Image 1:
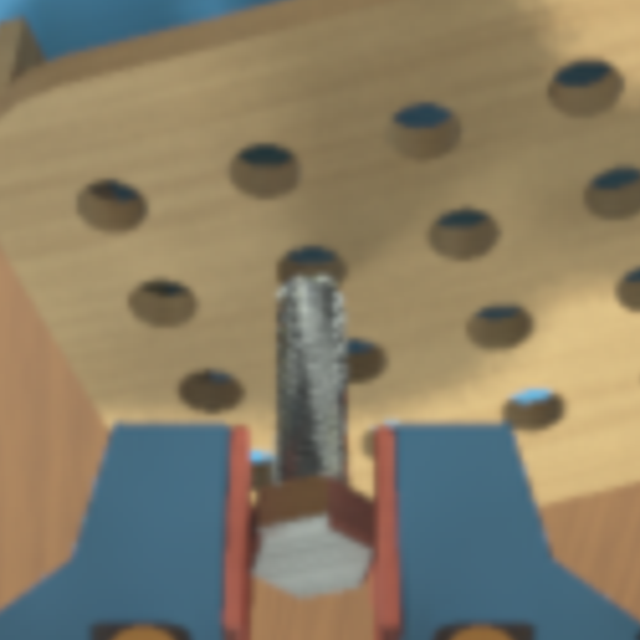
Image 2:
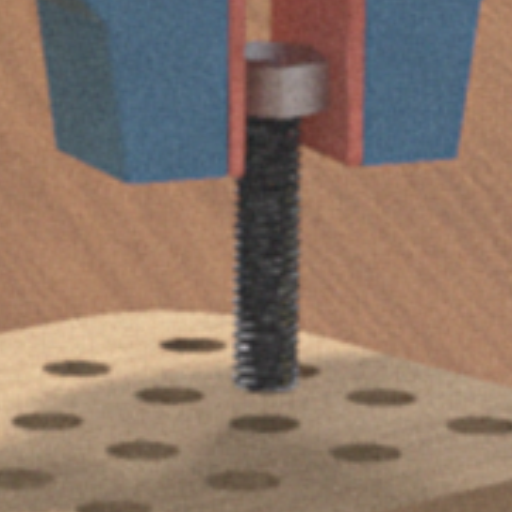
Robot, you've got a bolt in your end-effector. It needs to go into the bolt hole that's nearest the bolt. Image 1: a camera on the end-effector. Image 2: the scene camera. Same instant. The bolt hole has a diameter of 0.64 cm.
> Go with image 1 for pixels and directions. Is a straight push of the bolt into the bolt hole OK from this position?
Yes. It's lined up and straight, so guide it straight in.

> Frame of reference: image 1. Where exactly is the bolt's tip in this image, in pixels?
(311, 297)

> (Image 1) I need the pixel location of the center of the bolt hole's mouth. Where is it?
(311, 271)

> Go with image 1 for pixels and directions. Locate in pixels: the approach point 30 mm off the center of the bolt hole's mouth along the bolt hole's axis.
(311, 535)

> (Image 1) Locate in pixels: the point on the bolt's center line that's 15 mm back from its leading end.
(311, 424)

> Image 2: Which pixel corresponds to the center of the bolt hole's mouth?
(264, 423)

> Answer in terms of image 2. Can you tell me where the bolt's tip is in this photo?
(265, 386)

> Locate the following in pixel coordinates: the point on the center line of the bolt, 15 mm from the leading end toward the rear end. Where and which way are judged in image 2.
(267, 217)

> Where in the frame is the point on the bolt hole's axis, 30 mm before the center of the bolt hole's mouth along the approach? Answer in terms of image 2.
(269, 82)

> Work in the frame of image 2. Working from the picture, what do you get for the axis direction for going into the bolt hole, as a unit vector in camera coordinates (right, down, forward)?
[-0.01, 0.97, 0.23]

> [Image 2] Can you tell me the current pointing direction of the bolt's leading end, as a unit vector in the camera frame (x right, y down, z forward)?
[-0.01, 0.97, 0.23]

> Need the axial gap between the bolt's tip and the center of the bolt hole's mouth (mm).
3.3 mm

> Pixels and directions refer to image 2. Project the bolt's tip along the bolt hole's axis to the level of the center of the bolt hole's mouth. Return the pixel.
(264, 423)

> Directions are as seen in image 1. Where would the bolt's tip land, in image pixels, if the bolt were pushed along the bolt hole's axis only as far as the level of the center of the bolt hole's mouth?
(311, 271)
